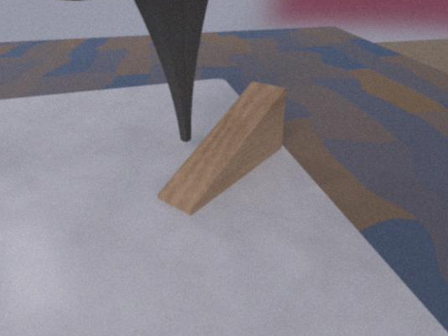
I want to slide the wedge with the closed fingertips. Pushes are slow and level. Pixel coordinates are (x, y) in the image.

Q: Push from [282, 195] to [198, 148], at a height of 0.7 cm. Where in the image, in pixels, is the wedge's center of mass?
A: [239, 141]

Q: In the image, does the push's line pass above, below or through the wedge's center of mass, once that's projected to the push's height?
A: Below it

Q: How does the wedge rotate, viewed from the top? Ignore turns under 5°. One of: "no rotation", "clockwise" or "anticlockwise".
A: clockwise
